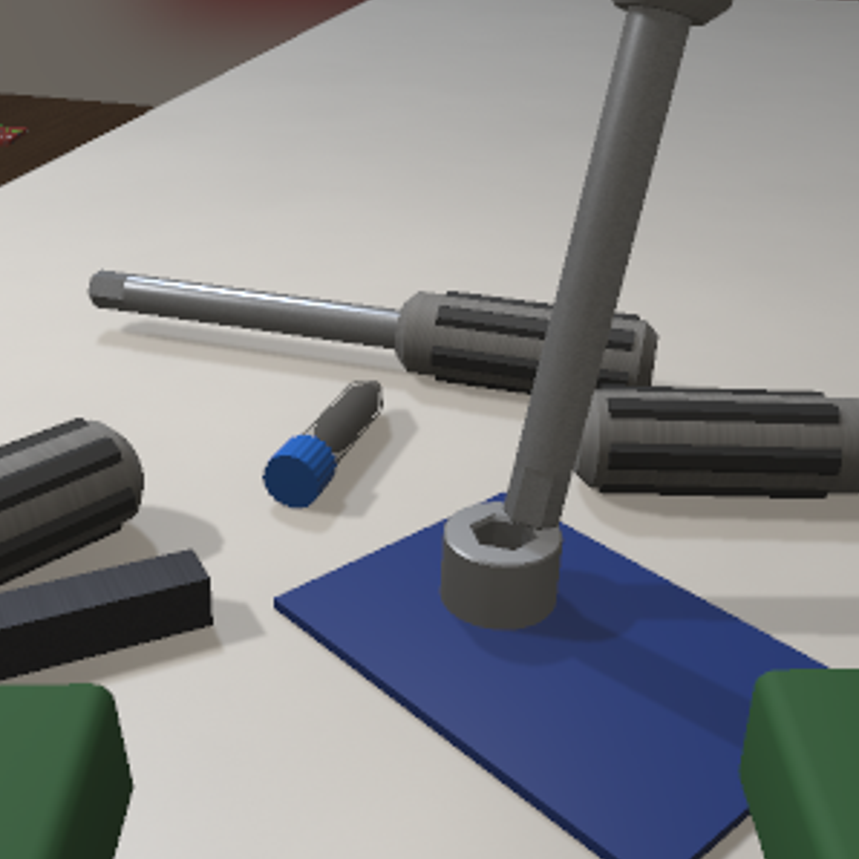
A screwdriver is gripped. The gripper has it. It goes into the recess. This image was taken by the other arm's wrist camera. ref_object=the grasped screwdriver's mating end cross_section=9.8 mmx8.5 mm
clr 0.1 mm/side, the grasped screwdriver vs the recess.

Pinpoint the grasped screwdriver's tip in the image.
[529, 520]
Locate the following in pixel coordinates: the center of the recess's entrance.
[503, 531]
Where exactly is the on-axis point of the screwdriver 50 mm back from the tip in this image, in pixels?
[605, 225]
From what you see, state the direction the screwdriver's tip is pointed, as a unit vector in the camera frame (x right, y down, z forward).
[-0.22, 0.94, 0.25]
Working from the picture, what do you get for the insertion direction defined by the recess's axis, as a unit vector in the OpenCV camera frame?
[-0.05, 0.88, 0.47]
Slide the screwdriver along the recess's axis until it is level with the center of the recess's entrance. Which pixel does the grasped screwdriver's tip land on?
[529, 527]
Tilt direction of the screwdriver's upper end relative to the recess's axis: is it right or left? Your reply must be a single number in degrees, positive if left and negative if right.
-9
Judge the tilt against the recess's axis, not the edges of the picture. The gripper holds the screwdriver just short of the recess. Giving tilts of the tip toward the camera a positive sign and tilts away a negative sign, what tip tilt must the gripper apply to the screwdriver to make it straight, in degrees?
-14°
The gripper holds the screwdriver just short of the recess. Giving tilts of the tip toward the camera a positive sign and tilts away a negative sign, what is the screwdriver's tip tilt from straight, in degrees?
+14°
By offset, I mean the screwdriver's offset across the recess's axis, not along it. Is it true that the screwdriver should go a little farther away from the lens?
No
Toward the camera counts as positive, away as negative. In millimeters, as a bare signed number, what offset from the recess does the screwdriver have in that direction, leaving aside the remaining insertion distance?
-2.1
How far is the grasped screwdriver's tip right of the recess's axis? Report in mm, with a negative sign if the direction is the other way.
4.2
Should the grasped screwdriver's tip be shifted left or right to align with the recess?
left
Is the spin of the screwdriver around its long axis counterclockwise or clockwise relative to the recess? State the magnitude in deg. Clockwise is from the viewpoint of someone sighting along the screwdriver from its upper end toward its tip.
0°
